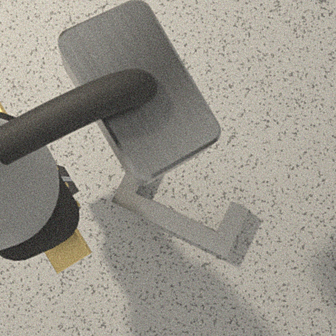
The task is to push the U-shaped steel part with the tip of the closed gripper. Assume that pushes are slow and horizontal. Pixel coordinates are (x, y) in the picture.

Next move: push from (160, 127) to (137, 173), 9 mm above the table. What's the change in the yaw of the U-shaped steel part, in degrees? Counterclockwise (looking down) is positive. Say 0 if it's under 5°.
17
